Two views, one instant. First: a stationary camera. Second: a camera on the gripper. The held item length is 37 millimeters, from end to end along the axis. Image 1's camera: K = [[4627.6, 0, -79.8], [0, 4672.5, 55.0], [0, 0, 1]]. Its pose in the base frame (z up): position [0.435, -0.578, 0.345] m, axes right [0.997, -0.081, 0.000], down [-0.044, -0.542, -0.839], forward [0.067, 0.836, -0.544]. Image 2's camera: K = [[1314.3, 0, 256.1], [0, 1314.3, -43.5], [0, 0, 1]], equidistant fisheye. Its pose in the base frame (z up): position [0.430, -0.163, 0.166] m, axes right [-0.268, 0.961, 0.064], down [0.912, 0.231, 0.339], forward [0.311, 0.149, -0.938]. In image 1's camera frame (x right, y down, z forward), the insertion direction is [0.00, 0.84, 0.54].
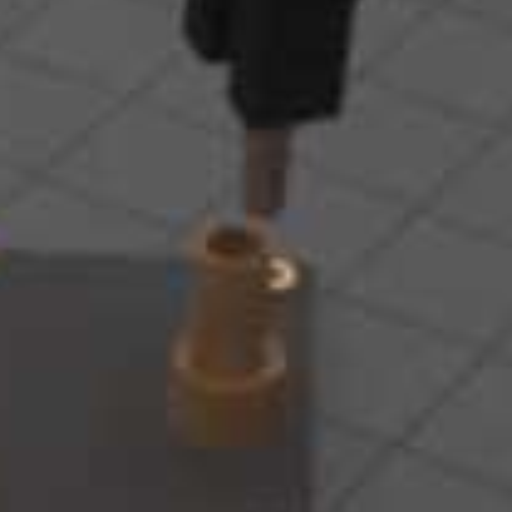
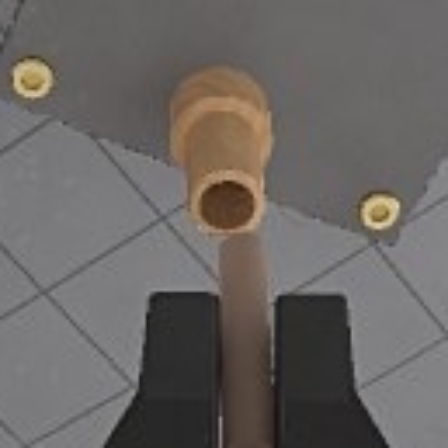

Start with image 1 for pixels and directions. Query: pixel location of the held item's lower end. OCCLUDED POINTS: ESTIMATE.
[261, 203]

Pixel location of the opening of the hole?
[233, 244]

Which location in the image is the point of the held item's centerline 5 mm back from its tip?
[264, 169]

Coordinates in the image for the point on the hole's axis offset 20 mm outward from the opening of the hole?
[239, 101]

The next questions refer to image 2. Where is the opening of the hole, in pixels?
[226, 205]

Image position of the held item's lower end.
[242, 251]

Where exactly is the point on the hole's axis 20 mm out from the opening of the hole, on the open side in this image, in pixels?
[235, 299]

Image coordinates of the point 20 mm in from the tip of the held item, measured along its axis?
[245, 353]

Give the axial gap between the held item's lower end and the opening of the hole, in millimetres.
3.7 mm

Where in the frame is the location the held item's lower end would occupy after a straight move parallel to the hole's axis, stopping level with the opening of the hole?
[240, 234]

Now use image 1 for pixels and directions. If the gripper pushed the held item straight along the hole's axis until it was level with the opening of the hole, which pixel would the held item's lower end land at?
[260, 229]

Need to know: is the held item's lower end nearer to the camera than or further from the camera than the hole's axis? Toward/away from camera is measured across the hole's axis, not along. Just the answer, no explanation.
further

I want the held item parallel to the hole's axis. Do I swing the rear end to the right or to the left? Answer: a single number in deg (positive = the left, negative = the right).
2

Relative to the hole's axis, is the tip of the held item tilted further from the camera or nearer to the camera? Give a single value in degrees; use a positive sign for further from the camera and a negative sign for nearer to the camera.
2

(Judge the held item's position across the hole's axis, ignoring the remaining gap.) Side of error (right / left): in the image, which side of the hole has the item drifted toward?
Right
